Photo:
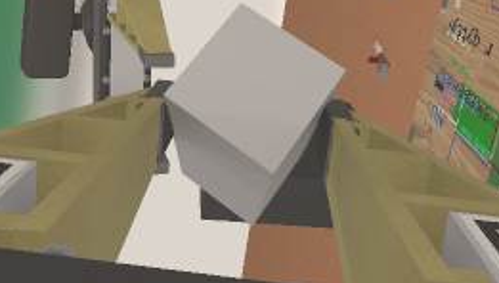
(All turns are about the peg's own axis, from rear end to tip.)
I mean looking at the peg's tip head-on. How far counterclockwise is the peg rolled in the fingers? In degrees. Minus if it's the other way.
29.6
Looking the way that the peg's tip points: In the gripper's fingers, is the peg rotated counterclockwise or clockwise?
Clockwise
